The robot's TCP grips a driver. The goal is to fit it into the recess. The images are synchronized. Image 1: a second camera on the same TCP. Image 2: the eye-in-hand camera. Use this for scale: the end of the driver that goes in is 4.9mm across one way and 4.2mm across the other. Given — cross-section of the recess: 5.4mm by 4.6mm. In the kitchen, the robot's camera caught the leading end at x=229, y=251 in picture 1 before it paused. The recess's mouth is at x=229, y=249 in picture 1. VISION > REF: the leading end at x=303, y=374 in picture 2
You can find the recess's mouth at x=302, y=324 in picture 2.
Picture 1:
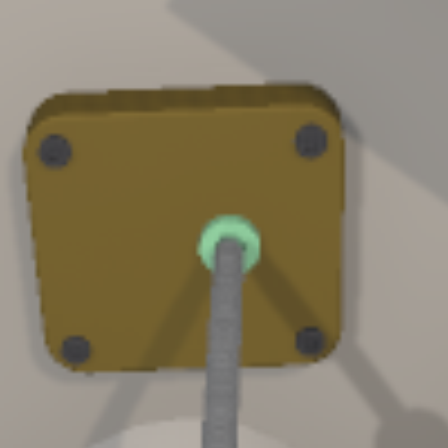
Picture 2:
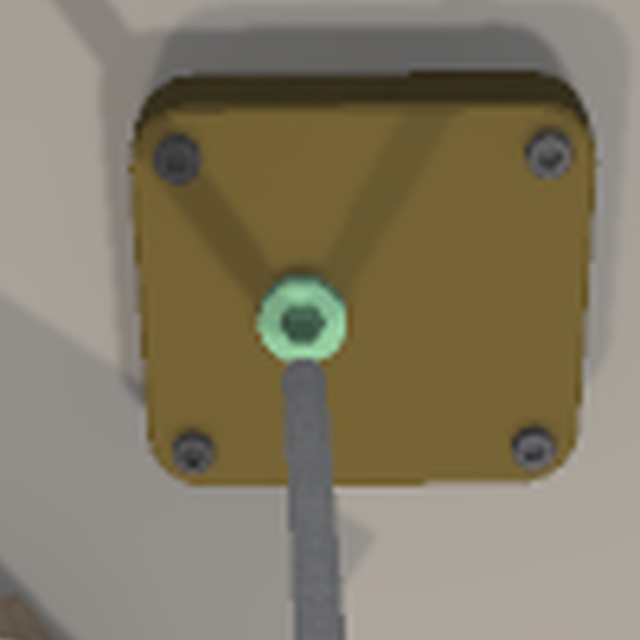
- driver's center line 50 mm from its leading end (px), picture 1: x=220, y=421
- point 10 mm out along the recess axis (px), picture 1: x=230, y=277
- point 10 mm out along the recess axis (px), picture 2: x=302, y=364
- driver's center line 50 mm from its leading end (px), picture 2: x=318, y=615
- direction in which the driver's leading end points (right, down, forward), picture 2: [-0.03, -0.62, 0.78]
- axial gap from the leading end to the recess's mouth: 6.6 mm
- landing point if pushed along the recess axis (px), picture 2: x=303, y=347
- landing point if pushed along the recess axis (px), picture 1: x=228, y=232

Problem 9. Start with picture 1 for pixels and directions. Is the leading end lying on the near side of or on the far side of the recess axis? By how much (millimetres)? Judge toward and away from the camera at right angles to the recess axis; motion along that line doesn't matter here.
near side, 3.0 mm

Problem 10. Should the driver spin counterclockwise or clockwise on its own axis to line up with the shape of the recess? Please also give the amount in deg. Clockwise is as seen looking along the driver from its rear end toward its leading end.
Unclear from this view: somewhere between 17° clockwise and 22° counterclockwise. A closer look or another angle would help.

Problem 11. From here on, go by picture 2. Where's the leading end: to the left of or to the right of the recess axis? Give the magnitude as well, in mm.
right, 0.2 mm

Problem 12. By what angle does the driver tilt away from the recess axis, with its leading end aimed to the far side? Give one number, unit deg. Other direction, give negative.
0
